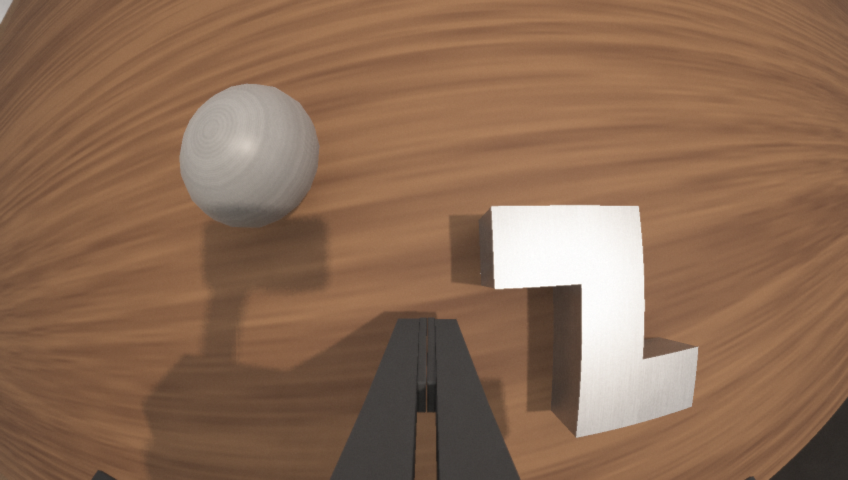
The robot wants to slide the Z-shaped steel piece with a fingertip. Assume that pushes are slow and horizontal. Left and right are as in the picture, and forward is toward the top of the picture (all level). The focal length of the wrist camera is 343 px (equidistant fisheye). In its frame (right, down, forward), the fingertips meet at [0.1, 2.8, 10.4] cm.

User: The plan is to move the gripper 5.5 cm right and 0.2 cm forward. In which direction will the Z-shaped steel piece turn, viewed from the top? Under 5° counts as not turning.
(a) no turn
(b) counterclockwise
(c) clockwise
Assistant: a

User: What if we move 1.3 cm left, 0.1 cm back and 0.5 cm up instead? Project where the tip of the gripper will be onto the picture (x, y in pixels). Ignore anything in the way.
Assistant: [383, 338]

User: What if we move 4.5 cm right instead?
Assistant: [566, 326]

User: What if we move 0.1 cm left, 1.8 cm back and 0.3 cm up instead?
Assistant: [424, 388]
